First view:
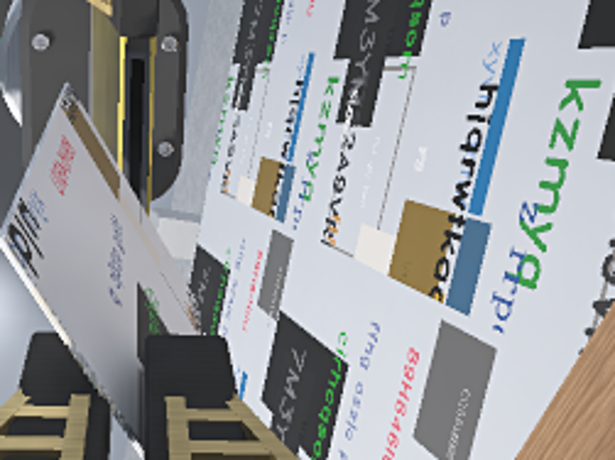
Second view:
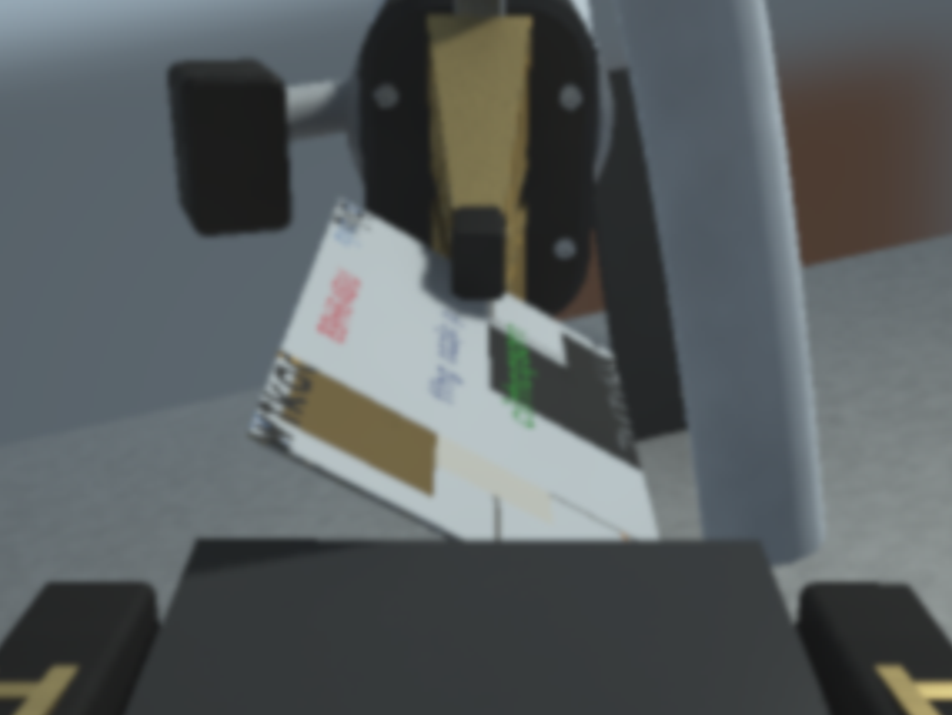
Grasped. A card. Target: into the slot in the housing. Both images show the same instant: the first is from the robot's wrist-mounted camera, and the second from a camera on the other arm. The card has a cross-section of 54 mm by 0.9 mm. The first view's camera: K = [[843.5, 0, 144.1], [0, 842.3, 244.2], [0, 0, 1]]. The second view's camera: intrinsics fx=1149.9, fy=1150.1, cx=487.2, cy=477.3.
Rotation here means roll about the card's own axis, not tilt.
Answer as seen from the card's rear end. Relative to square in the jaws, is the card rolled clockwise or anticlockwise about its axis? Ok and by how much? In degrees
31 deg anticlockwise
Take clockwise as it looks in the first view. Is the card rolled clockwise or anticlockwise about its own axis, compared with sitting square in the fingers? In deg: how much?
31 deg anticlockwise
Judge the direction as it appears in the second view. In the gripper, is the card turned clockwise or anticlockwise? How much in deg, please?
31 deg clockwise
